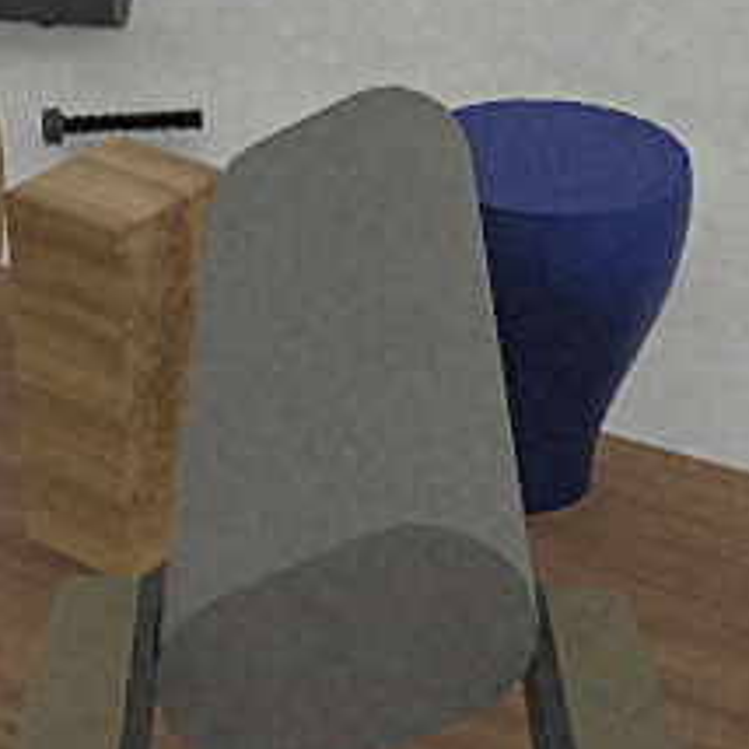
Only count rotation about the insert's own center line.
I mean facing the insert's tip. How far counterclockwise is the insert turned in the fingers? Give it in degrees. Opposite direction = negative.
-29

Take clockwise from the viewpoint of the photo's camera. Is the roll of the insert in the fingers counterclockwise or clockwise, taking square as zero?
counterclockwise

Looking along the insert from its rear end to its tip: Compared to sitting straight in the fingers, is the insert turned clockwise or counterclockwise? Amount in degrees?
29° counterclockwise
